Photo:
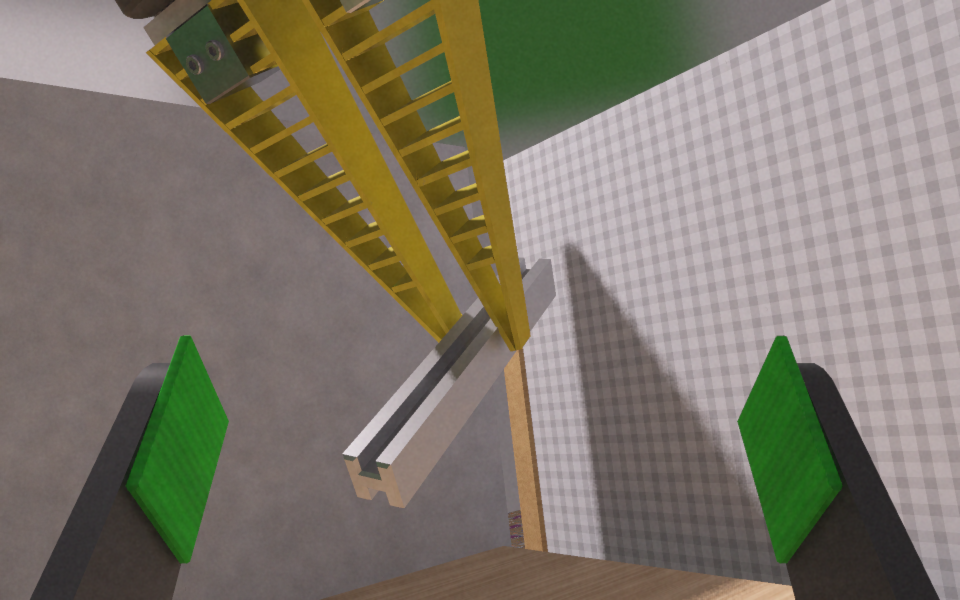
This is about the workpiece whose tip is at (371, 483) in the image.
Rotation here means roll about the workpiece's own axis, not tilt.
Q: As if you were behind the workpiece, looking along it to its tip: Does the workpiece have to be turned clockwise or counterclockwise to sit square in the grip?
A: clockwise
